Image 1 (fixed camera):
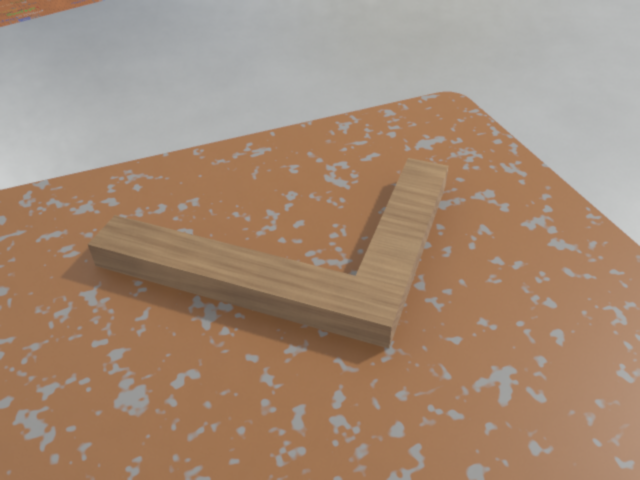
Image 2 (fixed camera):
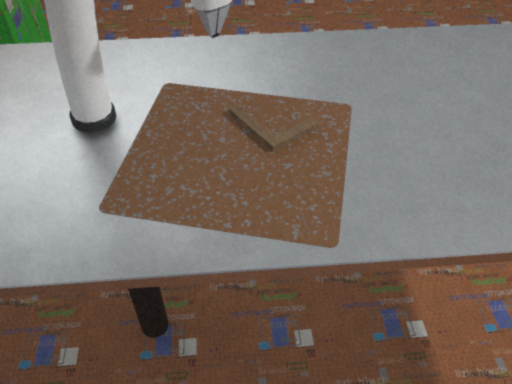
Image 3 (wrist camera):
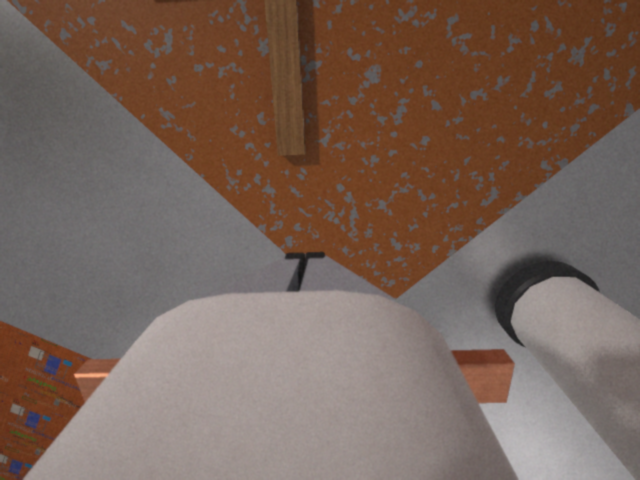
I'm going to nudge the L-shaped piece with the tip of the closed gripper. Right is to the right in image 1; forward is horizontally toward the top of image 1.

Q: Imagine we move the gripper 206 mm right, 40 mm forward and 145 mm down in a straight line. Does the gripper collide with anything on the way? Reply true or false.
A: false
